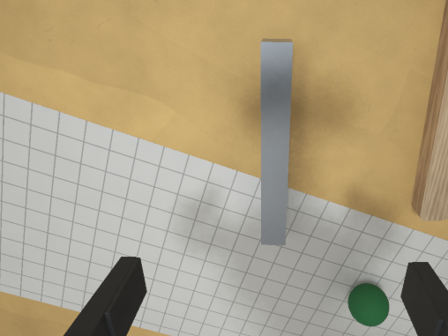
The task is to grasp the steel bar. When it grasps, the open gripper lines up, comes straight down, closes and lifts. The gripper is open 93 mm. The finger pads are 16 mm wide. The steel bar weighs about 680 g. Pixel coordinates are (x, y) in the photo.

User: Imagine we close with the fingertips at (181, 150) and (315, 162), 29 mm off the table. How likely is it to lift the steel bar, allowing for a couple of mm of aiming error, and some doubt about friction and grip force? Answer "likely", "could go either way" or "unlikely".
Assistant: could go either way
